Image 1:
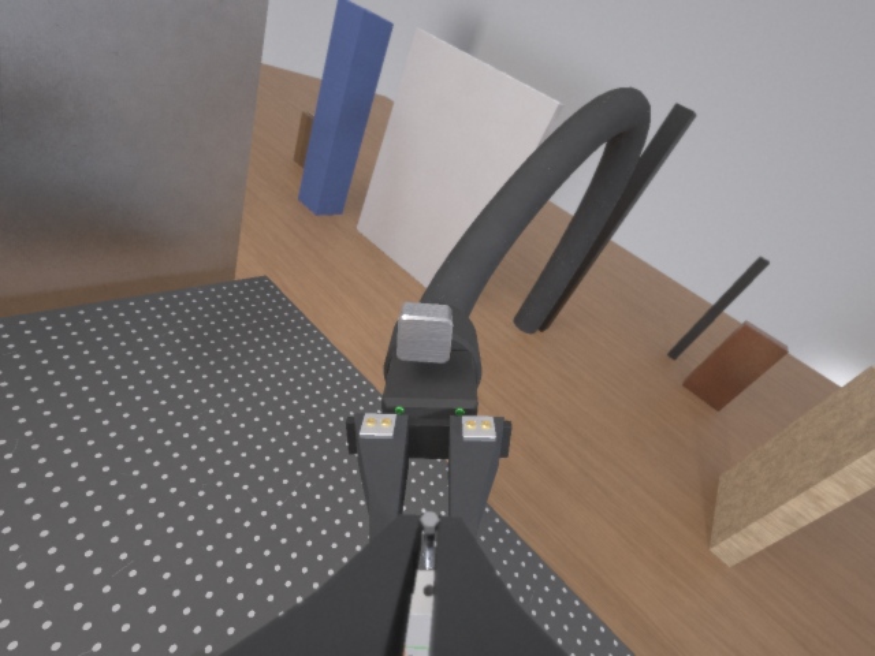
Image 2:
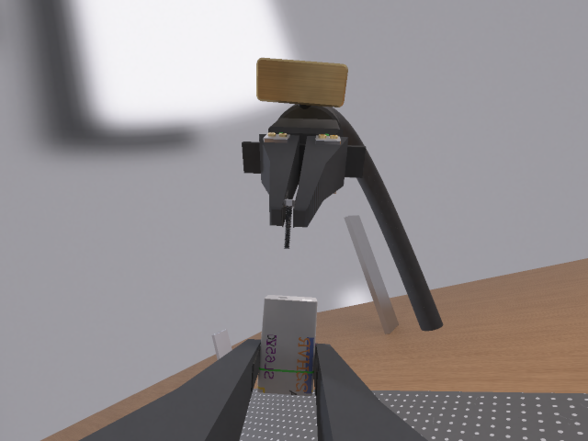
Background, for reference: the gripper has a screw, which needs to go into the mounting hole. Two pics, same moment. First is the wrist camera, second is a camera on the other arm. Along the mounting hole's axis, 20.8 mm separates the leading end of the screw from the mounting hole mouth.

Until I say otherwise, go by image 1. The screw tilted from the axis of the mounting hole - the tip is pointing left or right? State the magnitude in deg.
0°
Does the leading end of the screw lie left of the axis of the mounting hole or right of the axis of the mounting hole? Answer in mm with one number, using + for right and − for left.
-0.2
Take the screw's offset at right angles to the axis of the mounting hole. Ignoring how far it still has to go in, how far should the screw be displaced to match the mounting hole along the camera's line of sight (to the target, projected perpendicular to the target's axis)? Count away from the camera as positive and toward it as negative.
+1.9 mm
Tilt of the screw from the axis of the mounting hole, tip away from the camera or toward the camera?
Toward
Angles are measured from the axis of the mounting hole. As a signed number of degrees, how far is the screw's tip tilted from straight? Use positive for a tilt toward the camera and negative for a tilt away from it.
+3°
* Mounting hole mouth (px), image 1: x=428, y=590
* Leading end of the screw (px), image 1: x=428, y=564
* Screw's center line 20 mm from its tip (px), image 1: x=429, y=523
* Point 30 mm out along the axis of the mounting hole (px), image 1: x=429, y=541
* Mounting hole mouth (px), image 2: x=282, y=297
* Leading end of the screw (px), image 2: x=286, y=248
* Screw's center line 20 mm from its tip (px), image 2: x=289, y=204
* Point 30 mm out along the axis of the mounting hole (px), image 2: x=287, y=227
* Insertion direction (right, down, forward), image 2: [-0.06, 0.99, -0.15]
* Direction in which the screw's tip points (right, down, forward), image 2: [-0.05, 0.99, -0.10]
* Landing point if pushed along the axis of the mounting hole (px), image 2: x=283, y=297
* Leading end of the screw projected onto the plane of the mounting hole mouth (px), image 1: x=428, y=596
